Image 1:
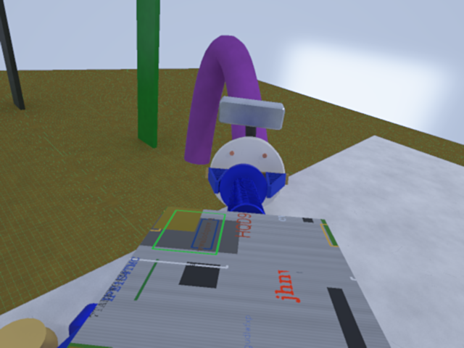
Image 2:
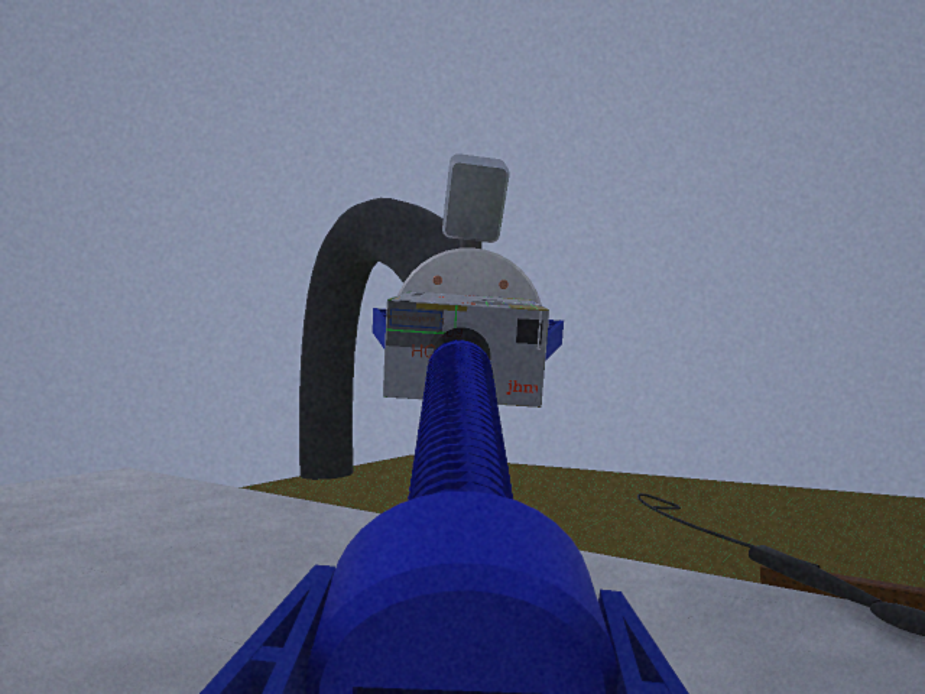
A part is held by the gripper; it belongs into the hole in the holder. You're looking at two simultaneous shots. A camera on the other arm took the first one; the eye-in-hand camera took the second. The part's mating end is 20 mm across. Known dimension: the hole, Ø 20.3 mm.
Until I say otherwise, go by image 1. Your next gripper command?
Tilt the part's rear end 2° right and 11° closer to the camera, pivoting on its tip. Then guide it straight in.
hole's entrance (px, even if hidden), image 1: (244,256)
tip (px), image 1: (246,224)
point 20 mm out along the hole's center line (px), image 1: (245,230)
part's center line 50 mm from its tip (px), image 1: (244,201)
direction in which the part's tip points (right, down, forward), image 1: [-0.02, 0.12, -0.99]
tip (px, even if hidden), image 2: (459,370)
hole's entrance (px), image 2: (461,357)
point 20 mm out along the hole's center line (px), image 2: (460,366)
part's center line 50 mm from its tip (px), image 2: (460,451)
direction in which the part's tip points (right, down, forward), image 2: [-0.01, -0.32, 0.95]
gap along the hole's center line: 26.2 mm
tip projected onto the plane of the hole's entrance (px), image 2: (461,356)
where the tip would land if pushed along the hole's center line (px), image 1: (244,256)
